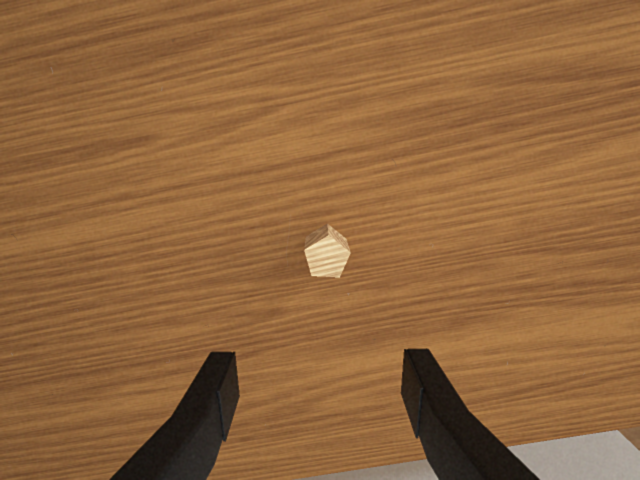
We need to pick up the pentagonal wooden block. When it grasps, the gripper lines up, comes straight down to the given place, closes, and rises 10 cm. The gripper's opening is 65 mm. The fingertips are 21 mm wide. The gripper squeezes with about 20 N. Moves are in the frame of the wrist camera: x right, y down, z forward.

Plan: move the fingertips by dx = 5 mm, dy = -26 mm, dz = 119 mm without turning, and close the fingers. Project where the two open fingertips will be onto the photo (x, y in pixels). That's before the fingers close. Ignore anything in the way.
(284, 274) and (368, 273)

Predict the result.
It's held firmly, and lifts cleanly.

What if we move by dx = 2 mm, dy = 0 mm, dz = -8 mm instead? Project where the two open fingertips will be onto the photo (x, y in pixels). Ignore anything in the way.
(238, 383) and (413, 380)

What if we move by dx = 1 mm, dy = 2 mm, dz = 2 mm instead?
(241, 375) and (402, 373)

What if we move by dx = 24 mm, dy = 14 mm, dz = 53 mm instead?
(304, 359) and (419, 357)

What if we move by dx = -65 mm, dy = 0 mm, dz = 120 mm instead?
(193, 308) and (277, 307)
